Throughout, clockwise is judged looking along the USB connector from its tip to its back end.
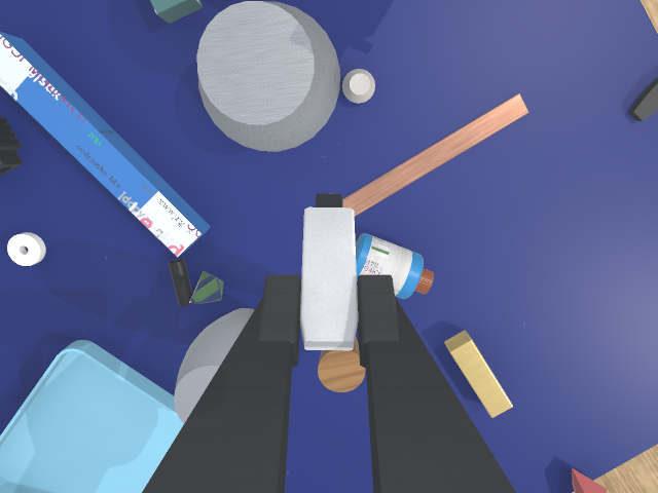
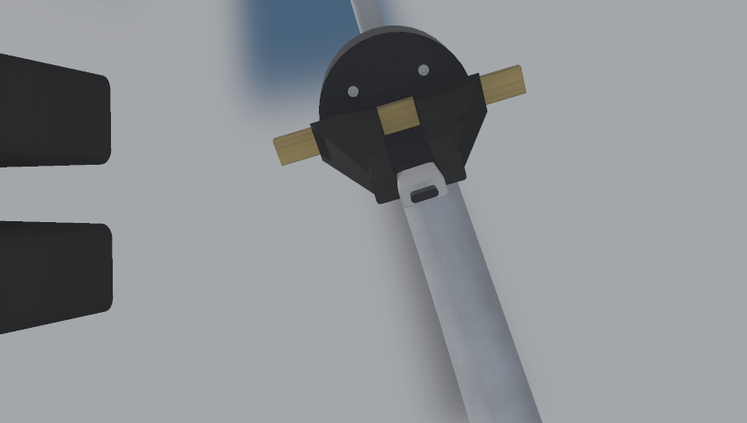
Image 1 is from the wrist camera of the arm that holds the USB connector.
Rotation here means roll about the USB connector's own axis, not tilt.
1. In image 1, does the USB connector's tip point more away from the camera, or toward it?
away
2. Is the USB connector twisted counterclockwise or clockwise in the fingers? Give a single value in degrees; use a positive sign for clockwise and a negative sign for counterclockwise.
-1.4
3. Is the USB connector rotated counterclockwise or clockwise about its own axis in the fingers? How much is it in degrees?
counterclockwise, 1.4°
